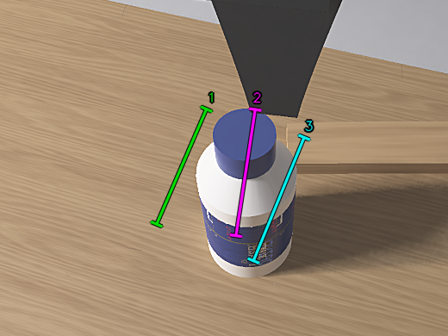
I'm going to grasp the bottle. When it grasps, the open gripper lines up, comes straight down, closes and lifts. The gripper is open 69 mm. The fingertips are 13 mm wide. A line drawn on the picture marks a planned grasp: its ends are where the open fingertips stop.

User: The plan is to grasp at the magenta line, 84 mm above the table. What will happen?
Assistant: It's held firmly, and lifts cleanly.
